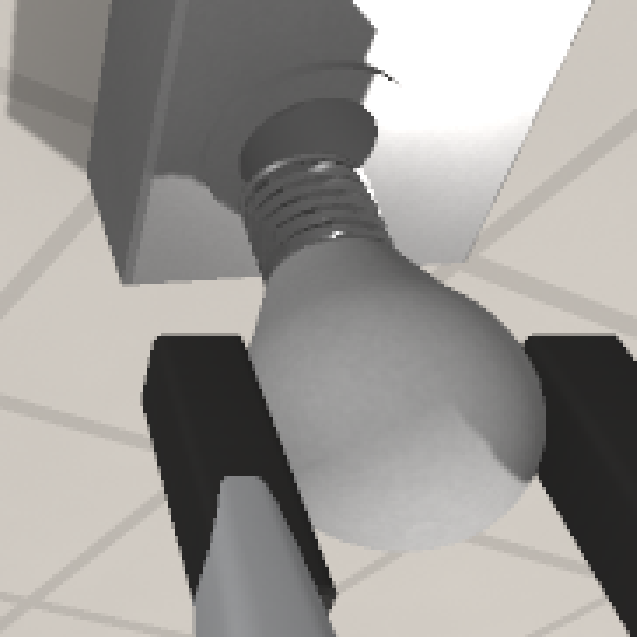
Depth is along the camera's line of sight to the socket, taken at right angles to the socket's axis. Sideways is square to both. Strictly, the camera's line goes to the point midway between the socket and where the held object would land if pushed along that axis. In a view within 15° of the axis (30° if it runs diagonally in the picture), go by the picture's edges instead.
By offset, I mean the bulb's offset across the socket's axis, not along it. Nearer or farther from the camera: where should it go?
nearer
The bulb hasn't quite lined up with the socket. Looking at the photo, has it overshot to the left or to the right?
It has overshot to the left.
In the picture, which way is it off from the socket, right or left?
left
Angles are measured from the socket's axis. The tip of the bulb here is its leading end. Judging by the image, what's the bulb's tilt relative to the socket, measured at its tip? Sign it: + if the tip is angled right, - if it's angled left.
4°
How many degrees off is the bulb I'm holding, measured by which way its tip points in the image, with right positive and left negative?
4°
